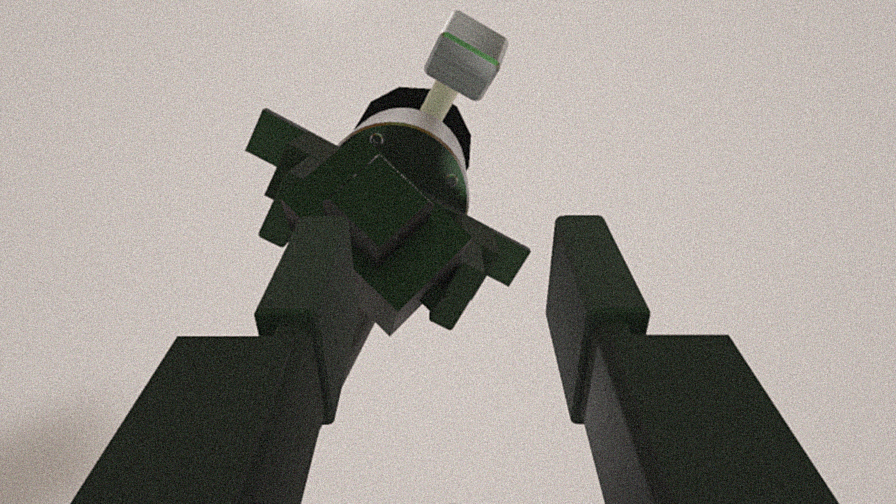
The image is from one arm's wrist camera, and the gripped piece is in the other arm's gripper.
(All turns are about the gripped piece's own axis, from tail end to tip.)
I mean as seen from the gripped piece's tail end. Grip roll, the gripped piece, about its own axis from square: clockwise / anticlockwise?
anticlockwise
